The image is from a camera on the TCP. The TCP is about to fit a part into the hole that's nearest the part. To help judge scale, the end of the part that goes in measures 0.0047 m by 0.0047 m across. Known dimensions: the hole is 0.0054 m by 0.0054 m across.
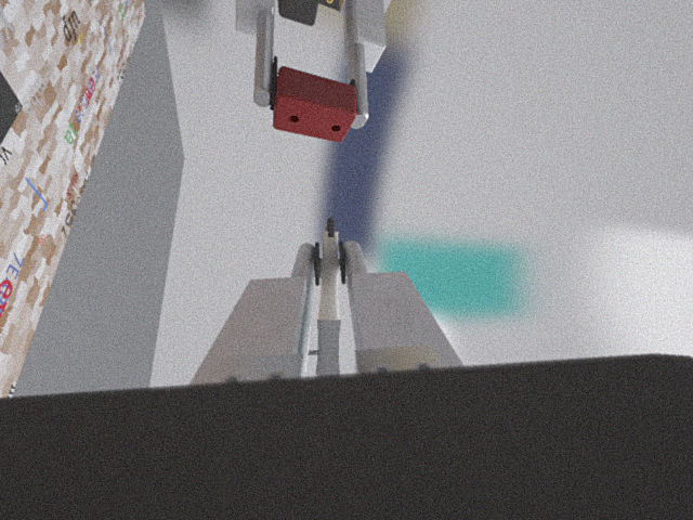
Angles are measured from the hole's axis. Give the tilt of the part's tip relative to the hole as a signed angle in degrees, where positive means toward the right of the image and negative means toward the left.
+2°

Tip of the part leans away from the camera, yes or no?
No

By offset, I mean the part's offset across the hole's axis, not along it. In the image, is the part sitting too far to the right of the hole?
No

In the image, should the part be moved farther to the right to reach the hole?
Yes

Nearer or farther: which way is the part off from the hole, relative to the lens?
Nearer

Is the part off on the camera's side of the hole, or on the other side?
the camera's side
